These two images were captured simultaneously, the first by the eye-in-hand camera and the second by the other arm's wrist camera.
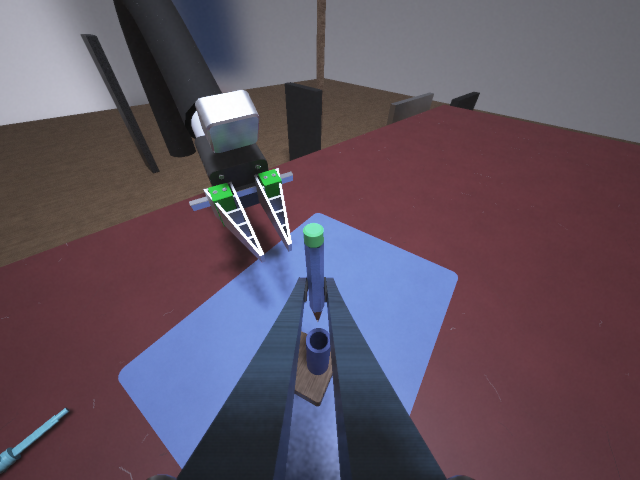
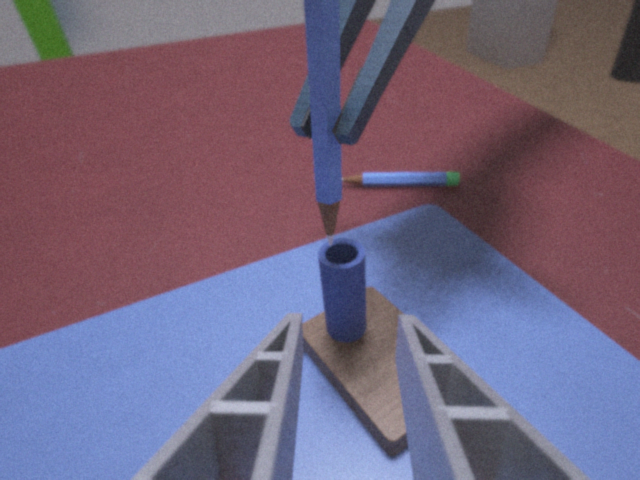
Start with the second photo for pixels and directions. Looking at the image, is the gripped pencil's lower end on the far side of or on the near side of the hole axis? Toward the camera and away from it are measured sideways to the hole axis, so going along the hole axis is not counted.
Near side

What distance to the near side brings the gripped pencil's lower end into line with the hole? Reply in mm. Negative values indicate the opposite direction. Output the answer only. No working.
-8.1

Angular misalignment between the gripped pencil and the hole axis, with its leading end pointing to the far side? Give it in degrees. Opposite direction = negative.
1

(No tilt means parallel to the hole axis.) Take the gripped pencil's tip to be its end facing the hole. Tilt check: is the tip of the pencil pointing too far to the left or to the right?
left

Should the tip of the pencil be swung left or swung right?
It should be swung right.

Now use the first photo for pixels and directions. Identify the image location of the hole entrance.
[318, 340]

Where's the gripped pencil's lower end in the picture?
[317, 321]

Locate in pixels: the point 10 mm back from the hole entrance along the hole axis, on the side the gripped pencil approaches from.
[318, 333]

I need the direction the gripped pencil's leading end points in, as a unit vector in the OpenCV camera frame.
[0.02, 0.73, 0.69]

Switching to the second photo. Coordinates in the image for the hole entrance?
[341, 252]

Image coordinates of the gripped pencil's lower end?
[330, 244]

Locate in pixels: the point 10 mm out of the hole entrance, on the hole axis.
[339, 233]

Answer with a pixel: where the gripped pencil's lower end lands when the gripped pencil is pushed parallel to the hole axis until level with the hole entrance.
[332, 266]

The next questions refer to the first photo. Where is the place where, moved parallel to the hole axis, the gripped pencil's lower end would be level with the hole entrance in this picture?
[317, 328]

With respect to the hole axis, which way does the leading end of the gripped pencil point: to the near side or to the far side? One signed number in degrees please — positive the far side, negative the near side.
1
